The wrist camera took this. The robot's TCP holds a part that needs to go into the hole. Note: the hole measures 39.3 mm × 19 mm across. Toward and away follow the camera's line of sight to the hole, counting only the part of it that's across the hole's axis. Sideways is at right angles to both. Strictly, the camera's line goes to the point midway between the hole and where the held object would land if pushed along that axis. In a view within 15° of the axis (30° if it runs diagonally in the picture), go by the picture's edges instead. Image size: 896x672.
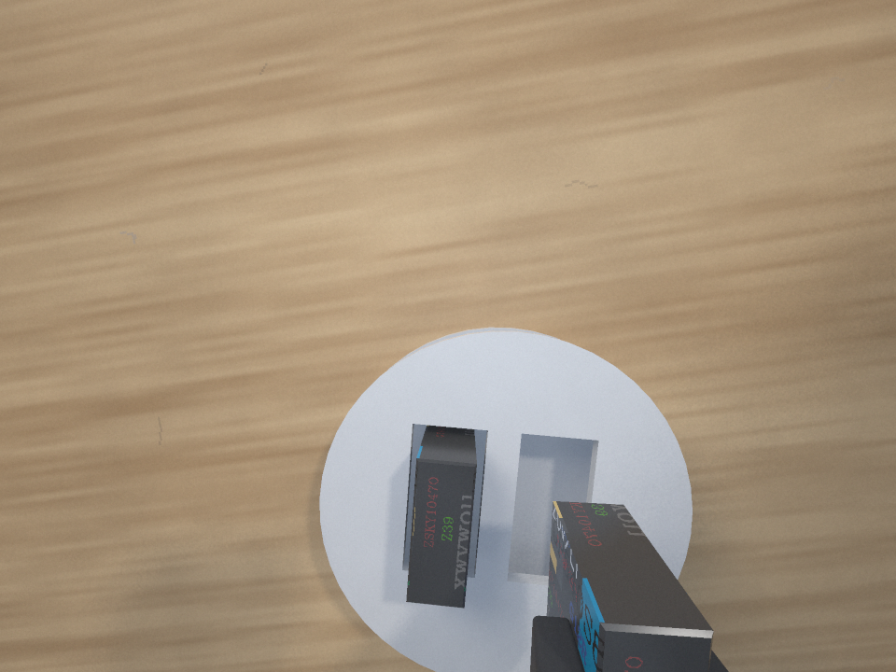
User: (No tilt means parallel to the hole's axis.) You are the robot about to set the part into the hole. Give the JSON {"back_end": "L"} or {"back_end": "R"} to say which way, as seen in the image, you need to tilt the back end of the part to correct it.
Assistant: {"back_end": "R"}
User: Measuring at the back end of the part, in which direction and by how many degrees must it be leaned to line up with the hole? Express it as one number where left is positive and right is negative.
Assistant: -2°
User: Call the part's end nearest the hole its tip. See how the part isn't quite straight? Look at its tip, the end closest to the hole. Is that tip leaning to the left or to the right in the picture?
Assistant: Right
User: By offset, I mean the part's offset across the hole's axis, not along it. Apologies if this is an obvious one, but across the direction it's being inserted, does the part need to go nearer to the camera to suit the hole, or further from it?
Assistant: nearer
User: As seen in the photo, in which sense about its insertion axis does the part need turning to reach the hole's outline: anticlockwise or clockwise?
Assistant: clockwise
